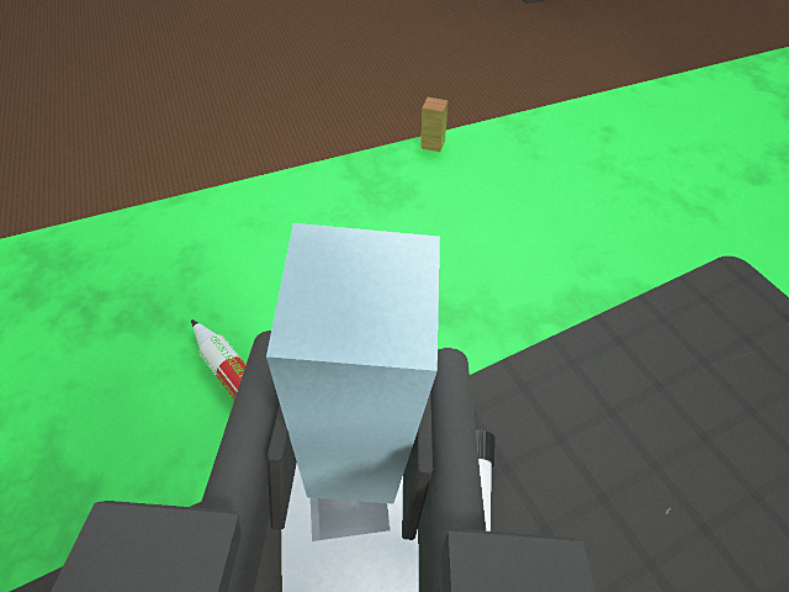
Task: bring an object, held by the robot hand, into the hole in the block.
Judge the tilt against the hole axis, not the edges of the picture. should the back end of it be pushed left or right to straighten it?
left

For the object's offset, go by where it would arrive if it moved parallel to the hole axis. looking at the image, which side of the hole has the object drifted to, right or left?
right

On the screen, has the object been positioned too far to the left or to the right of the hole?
It has been positioned too far to the right.

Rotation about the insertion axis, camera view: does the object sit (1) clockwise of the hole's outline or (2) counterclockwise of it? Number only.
1
